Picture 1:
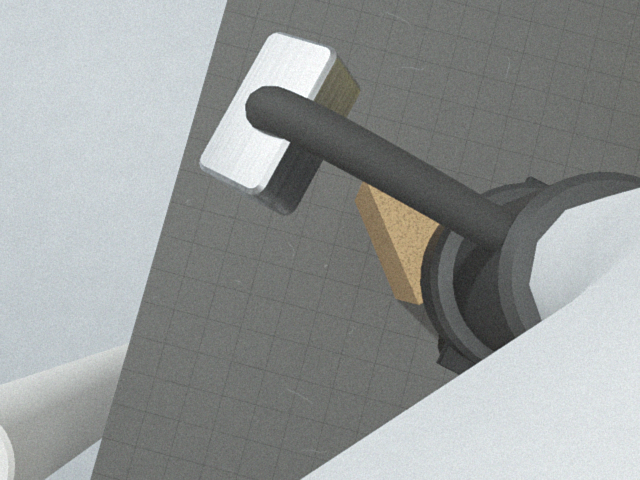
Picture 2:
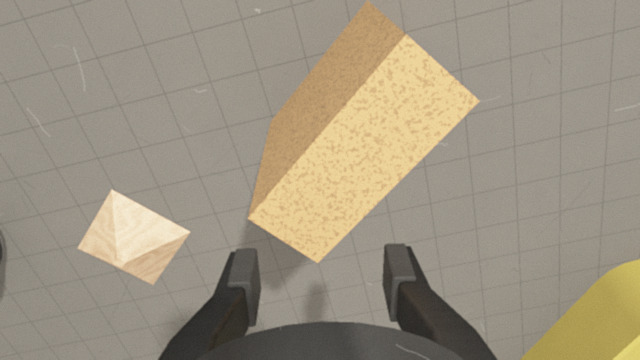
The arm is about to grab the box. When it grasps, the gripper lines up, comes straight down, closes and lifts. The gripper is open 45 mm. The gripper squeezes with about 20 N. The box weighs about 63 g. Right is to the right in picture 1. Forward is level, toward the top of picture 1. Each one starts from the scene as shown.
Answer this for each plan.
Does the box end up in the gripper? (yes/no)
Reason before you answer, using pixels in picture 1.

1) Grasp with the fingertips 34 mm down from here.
Open fingertips: [439, 312] and [471, 248]
Their height above the table: 70 mm
Way in: clear.
The fingers overlap it by 29 mm from their tips.
They meet a corner or a slope.
That's too steep for friction to hold.
Answer: no

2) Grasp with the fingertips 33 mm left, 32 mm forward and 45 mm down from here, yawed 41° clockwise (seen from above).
Open fingertips: [367, 243] and [431, 217]
Their height above the table: 59 mm
Way in: clear.
The fingers overlap it by 40 mm from their tips.
Width at the pads: 31 mm
Once gripped, the pads press on it head-on.
Weight: about 63 g
Center of mass: [404, 236], 5 mm horizontally from the middle of where it's gripped
The pads can hold that.
Answer: yes

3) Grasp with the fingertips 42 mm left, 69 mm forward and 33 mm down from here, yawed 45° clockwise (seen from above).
Open fingertips: [354, 181] and [421, 159]
Their height above the table: 71 mm
Way in: clear.
The fingers overlap it by 29 mm from their tips.
Width at the pads: 31 mm
Once gripped, the pads press on it head-on.
Weight: about 63 g
Center of mass: [404, 236], 39 mm horizontally from the middle of where it's gripped
The pads can hold that.
Answer: yes

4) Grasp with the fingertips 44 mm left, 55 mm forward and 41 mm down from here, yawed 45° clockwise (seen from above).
Open fingertips: [350, 205] and [416, 184]
Their height above the table: 63 mm
Way in: clear.
The fingers overlap it by 36 mm from their tips.
Width at the pads: 33 mm
Once gripped, the pads press on it head-on.
Weight: about 63 g
Center of mass: [404, 236], 29 mm horizontally from the middle of where it's gripped
The pads can hold that.
Answer: yes

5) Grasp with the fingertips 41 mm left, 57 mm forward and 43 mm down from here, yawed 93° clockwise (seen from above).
Open fingertips: [358, 175] and [418, 210]
Their height above the table: 61 mm
Way in: a finger hits the box at [422, 216].
Answer: no
